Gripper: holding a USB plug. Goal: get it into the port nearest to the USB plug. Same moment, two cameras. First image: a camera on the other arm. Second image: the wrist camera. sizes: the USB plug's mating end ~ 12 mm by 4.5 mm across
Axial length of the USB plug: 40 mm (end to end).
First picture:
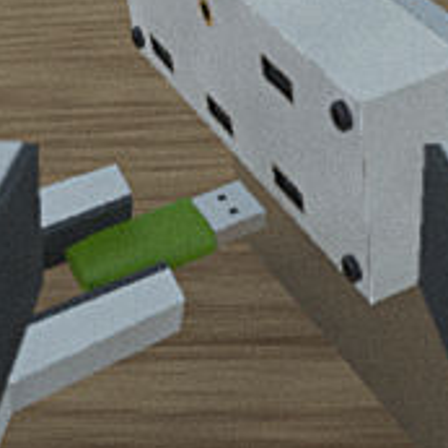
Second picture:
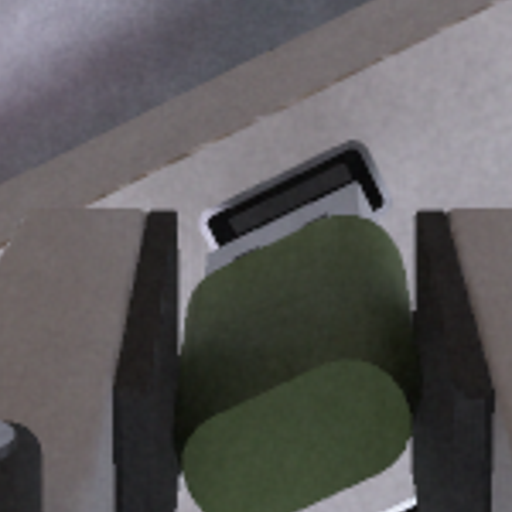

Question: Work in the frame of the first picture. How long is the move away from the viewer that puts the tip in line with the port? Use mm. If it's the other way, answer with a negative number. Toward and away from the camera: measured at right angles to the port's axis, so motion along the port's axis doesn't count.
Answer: 0.1
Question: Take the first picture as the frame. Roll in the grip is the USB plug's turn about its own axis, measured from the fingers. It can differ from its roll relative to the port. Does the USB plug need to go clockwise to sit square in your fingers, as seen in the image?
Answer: Yes
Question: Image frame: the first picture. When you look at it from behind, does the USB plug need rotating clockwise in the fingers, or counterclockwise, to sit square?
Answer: clockwise
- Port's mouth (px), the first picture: [288, 188]
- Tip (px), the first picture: [252, 202]
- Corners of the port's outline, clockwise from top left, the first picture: [273, 163], [302, 194], [303, 213], [275, 182]
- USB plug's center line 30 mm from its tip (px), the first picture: [122, 256]
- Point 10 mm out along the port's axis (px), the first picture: [246, 205]
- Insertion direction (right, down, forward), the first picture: [0.89, -0.35, 0.29]
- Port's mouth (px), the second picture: [295, 212]
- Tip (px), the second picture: [295, 244]
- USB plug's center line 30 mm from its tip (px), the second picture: [296, 385]
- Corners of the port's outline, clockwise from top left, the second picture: [204, 219], [356, 145], [387, 205], [235, 278]
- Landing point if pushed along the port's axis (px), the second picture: [294, 213]
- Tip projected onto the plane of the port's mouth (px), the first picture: [288, 188]
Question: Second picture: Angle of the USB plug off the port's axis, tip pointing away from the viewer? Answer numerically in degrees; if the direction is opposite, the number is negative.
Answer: -0.1
